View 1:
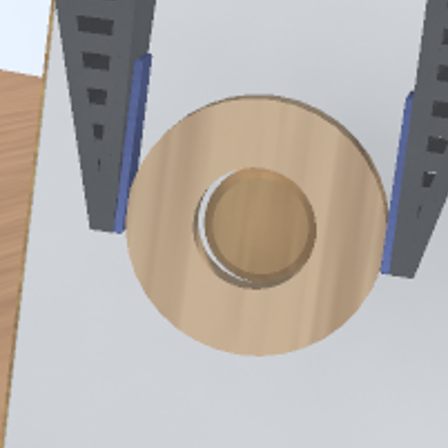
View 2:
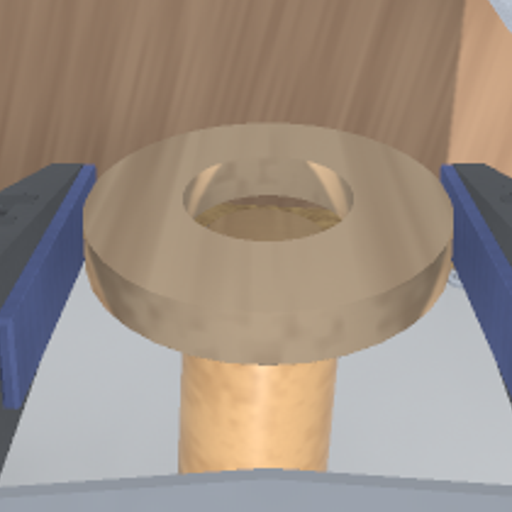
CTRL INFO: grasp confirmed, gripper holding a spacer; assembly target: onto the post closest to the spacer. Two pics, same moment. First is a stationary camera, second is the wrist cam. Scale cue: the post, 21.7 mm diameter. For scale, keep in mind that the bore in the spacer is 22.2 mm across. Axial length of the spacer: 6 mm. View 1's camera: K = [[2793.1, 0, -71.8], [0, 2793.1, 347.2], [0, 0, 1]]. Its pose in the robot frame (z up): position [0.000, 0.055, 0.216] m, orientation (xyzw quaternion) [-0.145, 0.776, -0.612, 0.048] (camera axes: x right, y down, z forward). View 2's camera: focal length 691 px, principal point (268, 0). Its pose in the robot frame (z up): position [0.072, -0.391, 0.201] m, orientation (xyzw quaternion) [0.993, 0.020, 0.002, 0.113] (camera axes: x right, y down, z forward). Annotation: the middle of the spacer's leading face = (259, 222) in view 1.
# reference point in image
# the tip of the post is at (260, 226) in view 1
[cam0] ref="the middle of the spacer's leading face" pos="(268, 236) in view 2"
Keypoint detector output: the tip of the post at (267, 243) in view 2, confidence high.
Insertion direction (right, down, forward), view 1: [0.30, -0.21, 0.93]
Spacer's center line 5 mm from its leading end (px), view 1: (255, 227)
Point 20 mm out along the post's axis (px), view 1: (238, 245)
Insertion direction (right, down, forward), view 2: [-0.06, 0.97, 0.22]
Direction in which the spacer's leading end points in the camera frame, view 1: [0.25, -0.22, 0.94]
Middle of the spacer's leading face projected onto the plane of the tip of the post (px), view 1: (260, 221)
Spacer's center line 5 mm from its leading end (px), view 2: (268, 202)
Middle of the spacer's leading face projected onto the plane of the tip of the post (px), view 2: (267, 247)
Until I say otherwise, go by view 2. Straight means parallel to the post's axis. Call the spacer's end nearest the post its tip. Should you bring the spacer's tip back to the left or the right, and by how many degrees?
The left, 3°
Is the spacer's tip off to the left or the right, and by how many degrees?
The right, 3°
